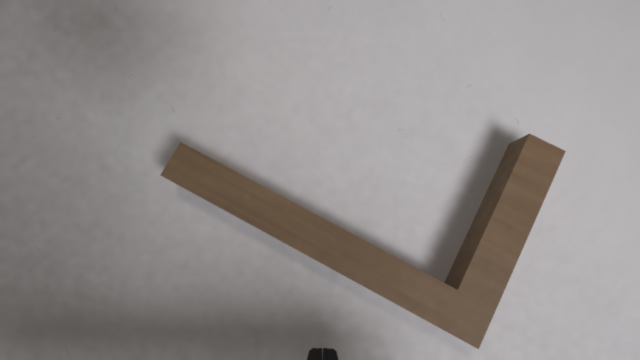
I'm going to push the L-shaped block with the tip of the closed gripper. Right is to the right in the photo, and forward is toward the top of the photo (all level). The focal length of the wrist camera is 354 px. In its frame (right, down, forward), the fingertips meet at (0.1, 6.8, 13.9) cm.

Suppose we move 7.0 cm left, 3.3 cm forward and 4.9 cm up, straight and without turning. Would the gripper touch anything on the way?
No.

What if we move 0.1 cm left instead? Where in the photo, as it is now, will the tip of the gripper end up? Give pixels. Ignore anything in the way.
(320, 351)
